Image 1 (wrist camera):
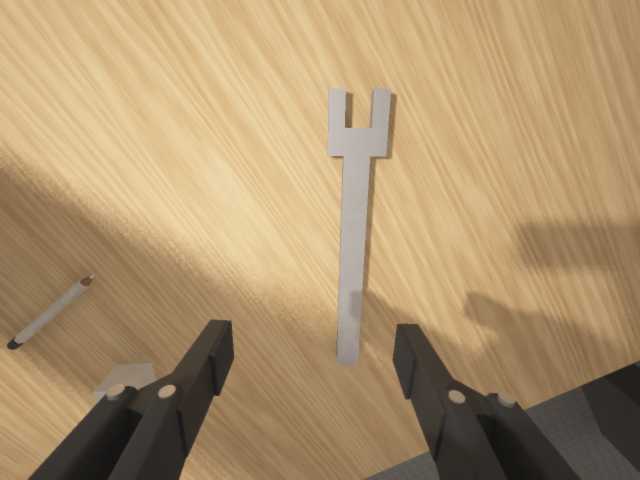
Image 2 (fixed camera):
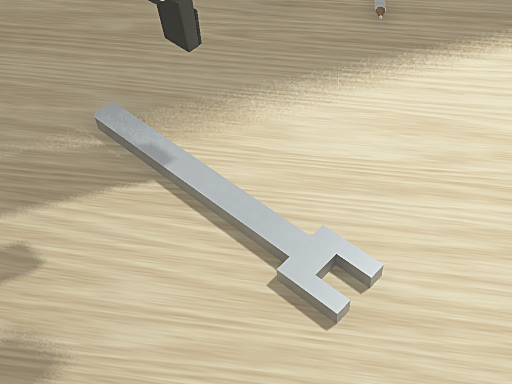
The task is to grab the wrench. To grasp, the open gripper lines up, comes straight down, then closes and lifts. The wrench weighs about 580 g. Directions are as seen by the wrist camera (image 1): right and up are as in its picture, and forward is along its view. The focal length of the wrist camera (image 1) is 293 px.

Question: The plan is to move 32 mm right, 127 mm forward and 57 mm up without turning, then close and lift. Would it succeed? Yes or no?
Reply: Yes

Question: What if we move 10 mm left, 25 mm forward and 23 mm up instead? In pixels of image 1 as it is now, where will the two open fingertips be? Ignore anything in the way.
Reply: [228, 279] and [364, 282]

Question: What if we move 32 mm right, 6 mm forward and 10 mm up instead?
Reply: [305, 314] and [459, 317]

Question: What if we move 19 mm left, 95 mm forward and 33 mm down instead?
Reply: [244, 340] and [338, 341]

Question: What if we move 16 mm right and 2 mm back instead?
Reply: [269, 340] and [432, 344]
